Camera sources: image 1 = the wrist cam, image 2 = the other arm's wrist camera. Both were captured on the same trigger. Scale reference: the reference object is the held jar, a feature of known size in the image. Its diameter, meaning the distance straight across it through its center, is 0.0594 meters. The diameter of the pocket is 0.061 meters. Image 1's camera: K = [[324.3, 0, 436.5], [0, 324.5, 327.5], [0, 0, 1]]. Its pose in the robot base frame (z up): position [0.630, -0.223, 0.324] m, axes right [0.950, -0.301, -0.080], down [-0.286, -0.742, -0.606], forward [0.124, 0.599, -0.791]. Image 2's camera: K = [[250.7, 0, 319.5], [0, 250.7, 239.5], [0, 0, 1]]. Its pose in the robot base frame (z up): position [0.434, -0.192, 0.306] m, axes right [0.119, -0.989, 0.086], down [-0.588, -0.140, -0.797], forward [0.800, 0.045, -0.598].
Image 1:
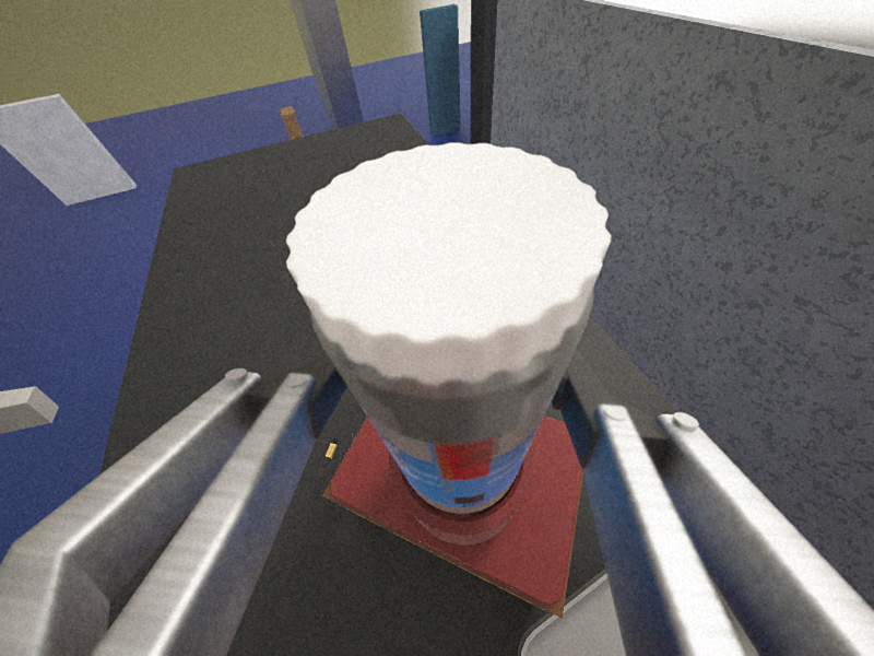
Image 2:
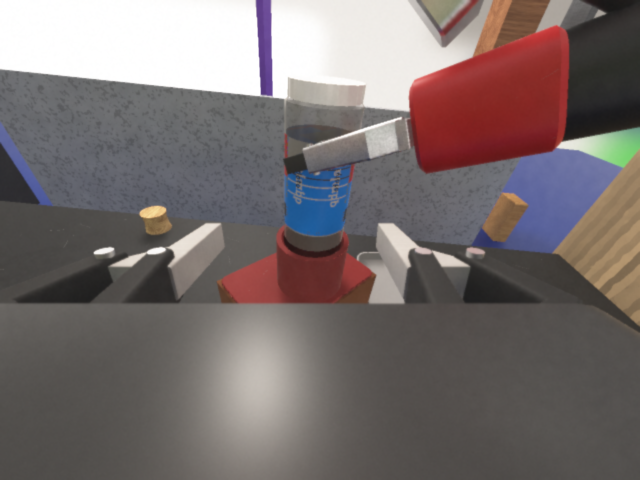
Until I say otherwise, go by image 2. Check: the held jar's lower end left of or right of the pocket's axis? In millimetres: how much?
0 mm
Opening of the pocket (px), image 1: [460, 449]
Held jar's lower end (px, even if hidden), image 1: [459, 448]
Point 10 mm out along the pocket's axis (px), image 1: [459, 443]
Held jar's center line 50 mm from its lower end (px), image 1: [456, 407]
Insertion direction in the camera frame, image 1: [0.08, 0.61, 0.79]
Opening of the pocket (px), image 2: [312, 237]
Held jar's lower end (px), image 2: [313, 234]
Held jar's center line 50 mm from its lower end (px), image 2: [317, 189]
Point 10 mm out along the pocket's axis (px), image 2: [313, 229]
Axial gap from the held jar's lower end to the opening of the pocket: 4 mm
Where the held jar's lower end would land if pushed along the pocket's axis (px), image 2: [313, 237]
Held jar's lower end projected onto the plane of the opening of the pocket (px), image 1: [459, 450]
